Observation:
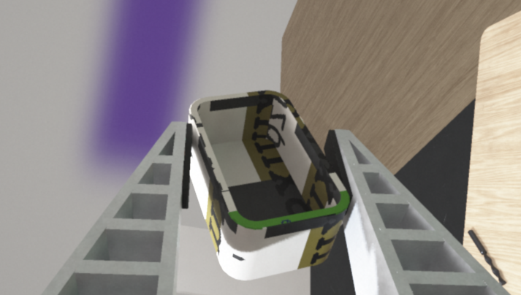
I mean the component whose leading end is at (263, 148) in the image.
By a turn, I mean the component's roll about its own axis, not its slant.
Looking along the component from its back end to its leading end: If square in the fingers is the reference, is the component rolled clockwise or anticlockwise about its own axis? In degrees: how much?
Clockwise, 16 degrees
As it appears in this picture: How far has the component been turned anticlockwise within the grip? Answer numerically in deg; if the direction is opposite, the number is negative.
16
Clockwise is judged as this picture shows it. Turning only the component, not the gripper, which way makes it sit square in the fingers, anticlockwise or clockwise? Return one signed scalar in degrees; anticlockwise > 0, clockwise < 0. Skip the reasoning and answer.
-16
